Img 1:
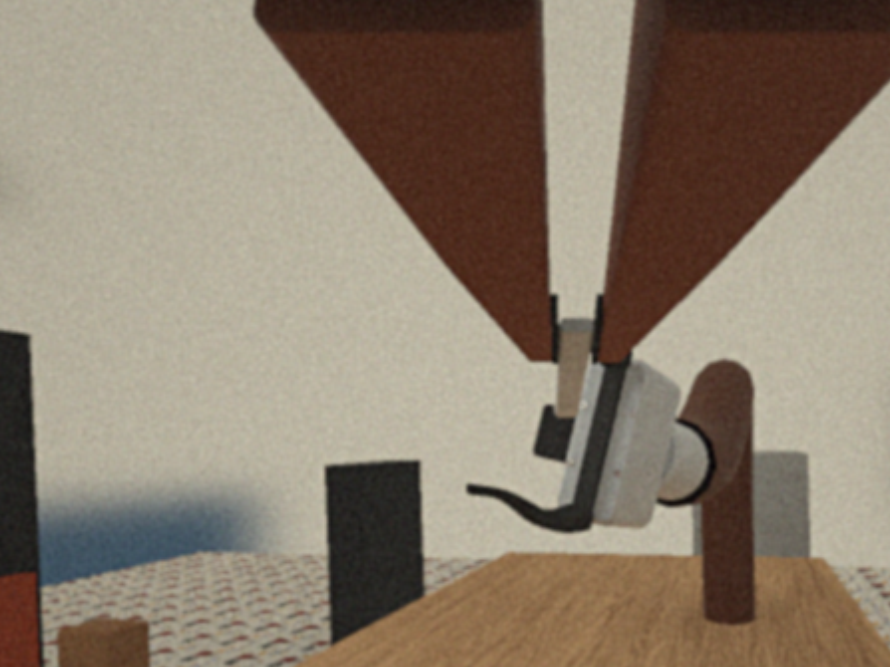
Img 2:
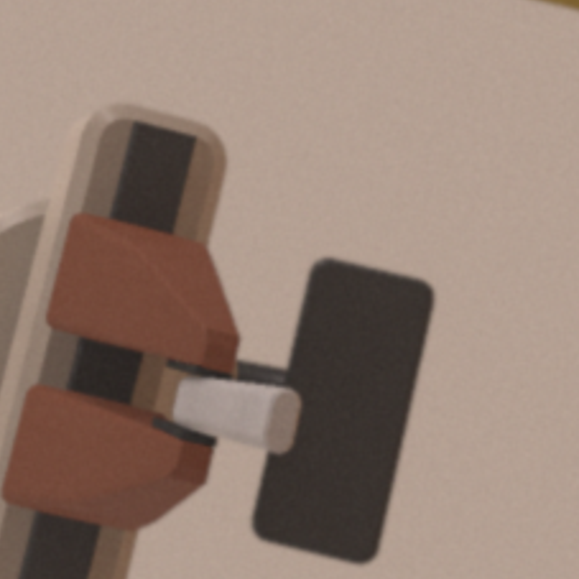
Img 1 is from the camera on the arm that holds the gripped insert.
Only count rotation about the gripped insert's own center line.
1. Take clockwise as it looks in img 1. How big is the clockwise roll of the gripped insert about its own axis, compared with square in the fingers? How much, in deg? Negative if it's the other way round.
0

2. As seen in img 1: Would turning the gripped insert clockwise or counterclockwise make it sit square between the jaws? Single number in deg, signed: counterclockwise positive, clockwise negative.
0
